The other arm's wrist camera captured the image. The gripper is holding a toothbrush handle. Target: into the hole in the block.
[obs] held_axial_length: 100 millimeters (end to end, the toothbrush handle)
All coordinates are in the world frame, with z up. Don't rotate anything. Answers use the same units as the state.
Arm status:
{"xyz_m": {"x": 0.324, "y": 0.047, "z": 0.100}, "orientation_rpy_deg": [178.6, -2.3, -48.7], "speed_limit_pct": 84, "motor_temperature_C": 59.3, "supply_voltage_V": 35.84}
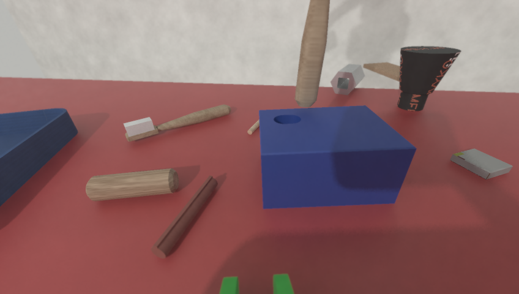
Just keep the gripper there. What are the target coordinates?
{"x": 0.324, "y": 0.047, "z": 0.100}
